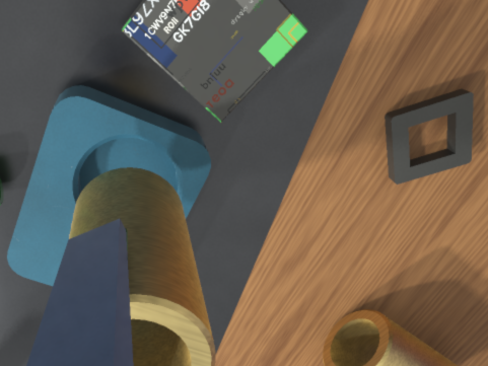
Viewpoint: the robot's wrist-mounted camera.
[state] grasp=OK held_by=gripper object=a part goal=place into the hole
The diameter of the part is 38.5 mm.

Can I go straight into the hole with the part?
Yes. It's lined up and straight, so guide it straight in.
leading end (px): [128, 219]
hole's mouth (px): [127, 188]
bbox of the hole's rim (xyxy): [77, 139, 178, 232]
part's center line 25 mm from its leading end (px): [129, 256]
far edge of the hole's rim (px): [128, 232]
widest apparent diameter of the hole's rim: 101 px
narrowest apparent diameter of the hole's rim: 93 px
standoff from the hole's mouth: 26.3 mm
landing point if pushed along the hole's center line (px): [128, 188]
